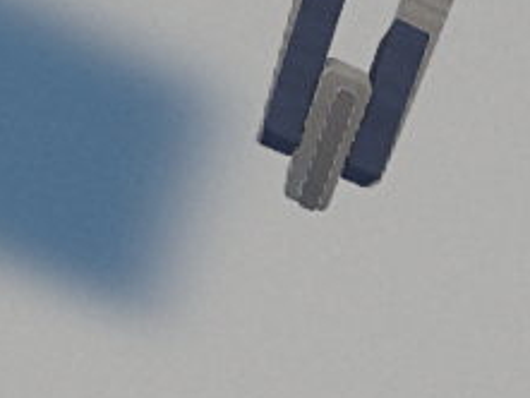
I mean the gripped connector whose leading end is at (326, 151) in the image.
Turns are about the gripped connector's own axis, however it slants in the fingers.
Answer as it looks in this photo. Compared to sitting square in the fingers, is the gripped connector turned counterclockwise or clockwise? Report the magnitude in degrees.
0°
